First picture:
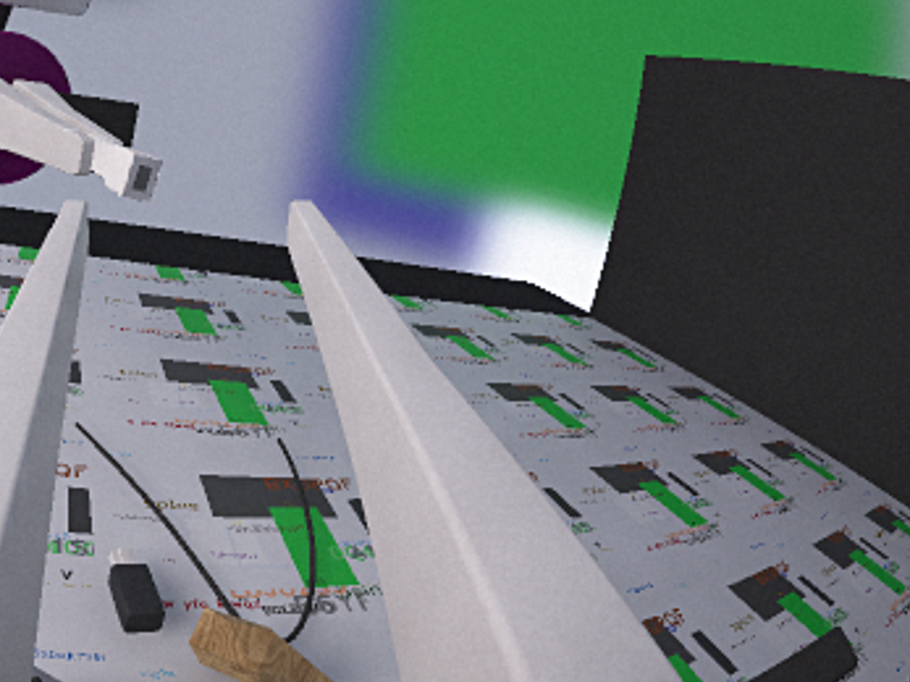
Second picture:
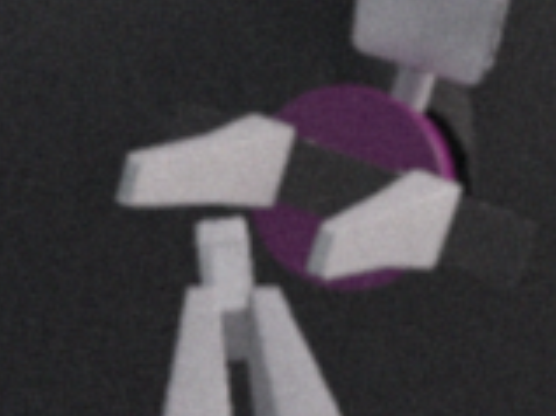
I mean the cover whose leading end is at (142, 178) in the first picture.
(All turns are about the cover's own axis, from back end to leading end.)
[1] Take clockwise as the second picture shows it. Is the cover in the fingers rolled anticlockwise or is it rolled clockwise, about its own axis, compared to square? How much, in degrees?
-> Anticlockwise, 7 degrees
